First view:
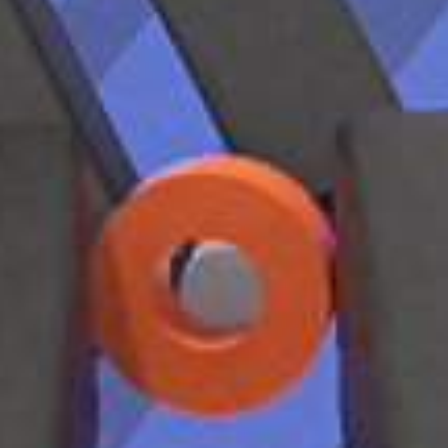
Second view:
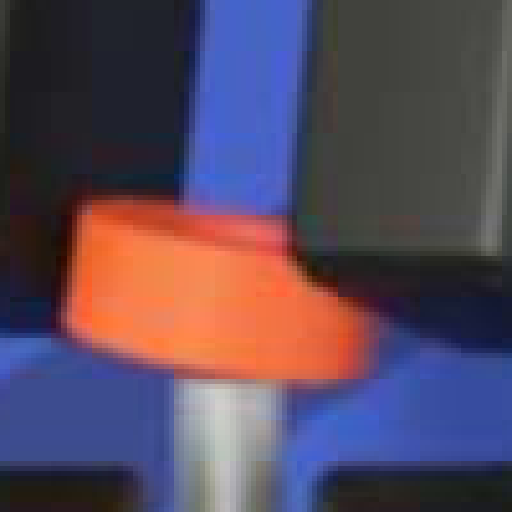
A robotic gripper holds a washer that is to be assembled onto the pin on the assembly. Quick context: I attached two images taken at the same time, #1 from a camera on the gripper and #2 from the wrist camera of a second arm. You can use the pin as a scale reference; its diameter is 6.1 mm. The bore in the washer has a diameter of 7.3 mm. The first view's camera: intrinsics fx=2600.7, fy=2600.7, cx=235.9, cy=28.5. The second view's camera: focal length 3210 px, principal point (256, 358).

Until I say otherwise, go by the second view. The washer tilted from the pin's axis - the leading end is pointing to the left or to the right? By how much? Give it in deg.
left, 9.3°

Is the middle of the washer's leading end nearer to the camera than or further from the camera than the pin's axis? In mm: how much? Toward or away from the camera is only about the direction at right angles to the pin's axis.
nearer, 1.4 mm

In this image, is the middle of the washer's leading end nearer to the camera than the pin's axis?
yes
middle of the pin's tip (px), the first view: (224, 293)
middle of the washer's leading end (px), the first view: (222, 272)
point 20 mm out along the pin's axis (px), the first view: (210, 333)
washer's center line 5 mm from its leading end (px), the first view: (209, 290)
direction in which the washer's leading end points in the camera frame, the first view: [0.16, -0.13, 0.98]
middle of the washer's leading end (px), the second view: (216, 349)
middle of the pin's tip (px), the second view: (229, 370)
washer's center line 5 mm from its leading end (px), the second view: (231, 255)
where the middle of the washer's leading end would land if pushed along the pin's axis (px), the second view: (217, 375)
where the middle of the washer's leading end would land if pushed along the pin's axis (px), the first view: (223, 270)

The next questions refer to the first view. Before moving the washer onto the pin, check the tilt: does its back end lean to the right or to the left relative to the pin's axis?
left

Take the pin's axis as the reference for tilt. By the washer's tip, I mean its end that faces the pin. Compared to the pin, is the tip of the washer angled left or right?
Right.
